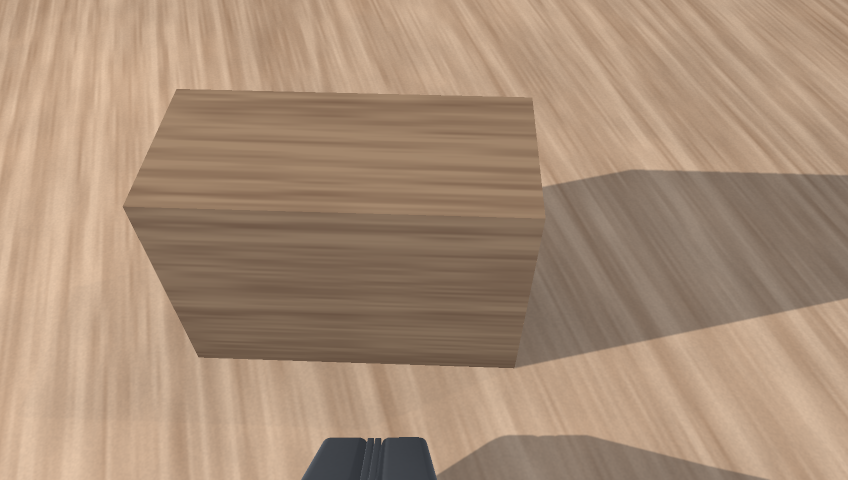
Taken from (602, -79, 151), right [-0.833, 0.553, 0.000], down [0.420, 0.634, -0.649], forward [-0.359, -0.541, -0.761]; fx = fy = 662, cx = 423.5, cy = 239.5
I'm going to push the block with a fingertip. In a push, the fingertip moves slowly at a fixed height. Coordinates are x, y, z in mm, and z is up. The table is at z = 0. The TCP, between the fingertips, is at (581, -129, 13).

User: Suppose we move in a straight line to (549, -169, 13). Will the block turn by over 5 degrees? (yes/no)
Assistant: yes

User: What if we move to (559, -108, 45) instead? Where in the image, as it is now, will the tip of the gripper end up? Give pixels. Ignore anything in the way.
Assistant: (541, 429)
